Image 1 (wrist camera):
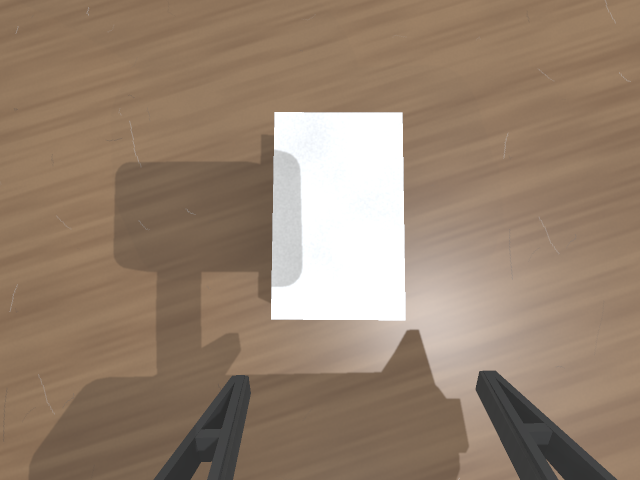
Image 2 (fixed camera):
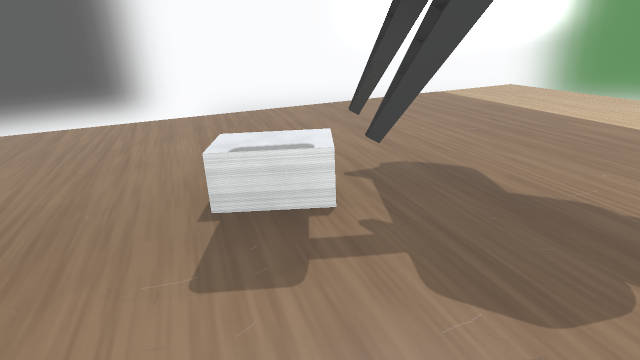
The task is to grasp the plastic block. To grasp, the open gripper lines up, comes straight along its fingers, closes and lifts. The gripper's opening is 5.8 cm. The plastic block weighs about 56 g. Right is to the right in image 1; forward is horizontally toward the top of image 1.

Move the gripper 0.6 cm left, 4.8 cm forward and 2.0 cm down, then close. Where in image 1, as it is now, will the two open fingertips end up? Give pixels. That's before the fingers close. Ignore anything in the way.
[246, 211] and [426, 207]

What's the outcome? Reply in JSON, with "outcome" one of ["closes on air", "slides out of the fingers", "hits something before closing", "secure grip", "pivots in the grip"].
{"outcome": "secure grip"}

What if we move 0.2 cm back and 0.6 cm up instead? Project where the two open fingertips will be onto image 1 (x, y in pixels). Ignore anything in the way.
[244, 402] and [488, 397]

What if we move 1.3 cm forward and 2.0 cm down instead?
[263, 321] and [448, 318]

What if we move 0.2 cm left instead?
[241, 384] and [468, 379]

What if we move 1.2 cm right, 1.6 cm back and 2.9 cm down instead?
[302, 407] and [477, 404]

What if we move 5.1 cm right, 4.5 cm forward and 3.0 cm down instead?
[415, 224] and [583, 221]
